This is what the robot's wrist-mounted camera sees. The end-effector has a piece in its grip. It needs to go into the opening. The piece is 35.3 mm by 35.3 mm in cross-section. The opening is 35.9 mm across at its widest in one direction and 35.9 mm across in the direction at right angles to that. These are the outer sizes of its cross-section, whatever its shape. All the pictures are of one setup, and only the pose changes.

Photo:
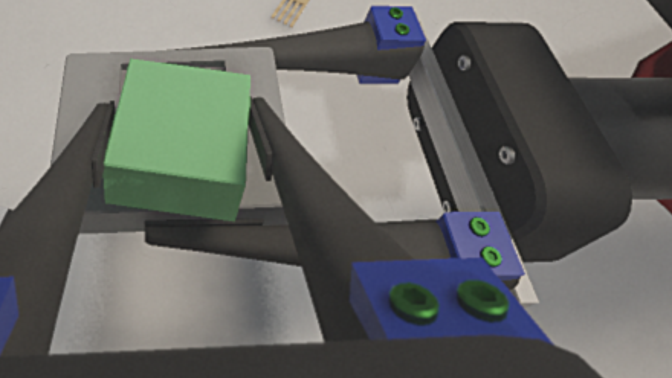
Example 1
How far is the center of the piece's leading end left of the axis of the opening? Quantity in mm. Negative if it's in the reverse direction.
-0.5

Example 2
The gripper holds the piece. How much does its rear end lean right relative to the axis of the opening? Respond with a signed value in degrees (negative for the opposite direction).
+5

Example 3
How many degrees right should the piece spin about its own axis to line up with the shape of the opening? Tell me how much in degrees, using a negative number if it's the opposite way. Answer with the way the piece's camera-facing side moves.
+9

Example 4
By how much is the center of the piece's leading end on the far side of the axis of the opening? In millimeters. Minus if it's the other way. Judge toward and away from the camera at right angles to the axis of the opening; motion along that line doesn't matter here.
-19.2

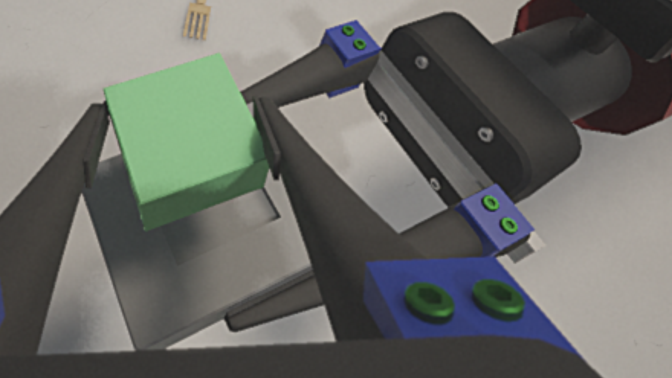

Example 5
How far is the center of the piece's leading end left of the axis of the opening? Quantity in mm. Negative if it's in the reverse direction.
+7.4

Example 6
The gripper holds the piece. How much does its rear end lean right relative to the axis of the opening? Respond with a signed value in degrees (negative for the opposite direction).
-1

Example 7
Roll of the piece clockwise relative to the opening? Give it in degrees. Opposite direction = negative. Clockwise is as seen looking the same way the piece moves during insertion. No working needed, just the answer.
+4

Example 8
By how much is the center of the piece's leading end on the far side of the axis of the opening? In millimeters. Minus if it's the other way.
+1.4

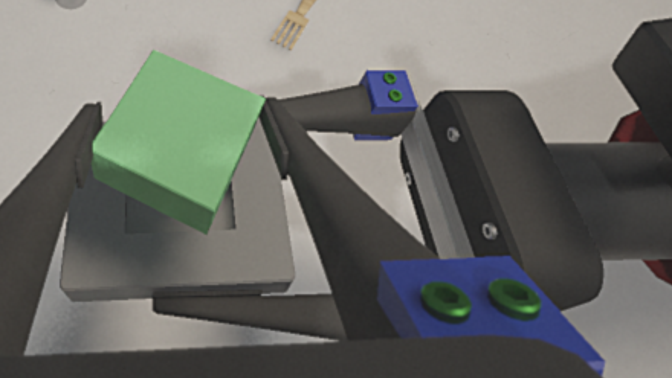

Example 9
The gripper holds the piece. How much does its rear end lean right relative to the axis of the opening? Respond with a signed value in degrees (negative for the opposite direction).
+4

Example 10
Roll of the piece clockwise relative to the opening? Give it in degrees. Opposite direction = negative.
+28

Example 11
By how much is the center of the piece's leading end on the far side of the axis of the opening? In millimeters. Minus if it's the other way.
-3.7

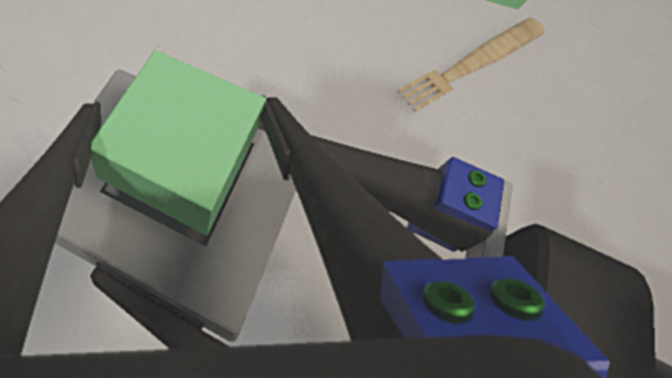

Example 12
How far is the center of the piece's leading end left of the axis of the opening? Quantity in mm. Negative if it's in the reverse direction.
-0.3

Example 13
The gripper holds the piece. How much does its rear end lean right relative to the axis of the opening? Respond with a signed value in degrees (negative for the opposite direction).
+2

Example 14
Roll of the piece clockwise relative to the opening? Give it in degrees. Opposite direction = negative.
0

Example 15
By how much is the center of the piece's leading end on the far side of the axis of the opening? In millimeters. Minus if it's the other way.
-0.1

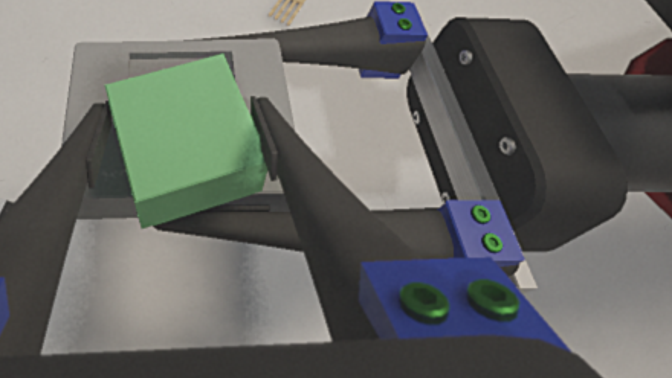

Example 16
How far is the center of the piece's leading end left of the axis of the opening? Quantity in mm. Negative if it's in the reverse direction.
-0.9

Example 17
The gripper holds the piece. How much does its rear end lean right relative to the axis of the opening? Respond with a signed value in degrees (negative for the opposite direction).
-1

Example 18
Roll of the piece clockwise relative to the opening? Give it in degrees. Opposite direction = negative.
-15

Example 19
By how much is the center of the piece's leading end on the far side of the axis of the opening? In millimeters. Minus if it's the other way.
-22.0

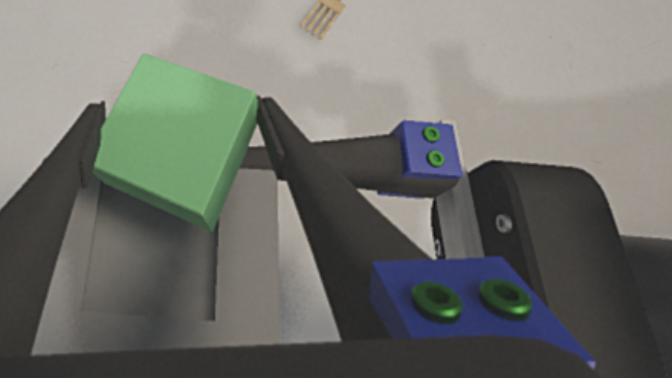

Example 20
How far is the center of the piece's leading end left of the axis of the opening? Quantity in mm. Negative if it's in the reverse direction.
-7.9

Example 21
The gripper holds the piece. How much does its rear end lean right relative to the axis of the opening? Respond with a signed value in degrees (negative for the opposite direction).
-8

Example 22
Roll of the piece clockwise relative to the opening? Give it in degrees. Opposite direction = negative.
+21

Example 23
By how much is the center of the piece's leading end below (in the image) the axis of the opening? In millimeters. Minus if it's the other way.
-25.3

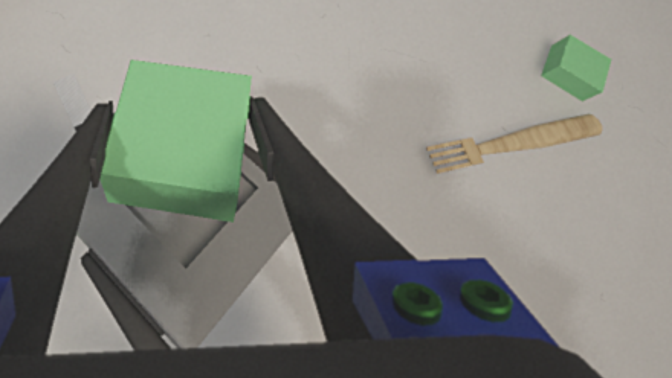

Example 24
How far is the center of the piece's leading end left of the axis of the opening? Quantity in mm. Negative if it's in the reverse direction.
+3.0

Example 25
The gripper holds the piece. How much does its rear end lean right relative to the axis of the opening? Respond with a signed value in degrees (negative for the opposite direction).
-5

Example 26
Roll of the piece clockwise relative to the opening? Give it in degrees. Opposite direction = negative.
-34

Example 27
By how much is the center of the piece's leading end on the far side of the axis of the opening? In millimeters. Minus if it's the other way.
+1.5
